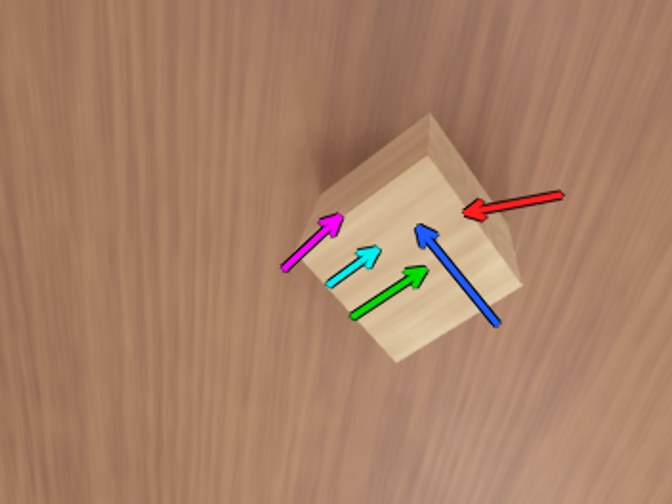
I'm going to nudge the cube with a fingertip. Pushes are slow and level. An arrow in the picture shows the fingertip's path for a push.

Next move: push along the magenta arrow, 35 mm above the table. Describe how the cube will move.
It slides, and turns clockwise by about 25° (seen from above).
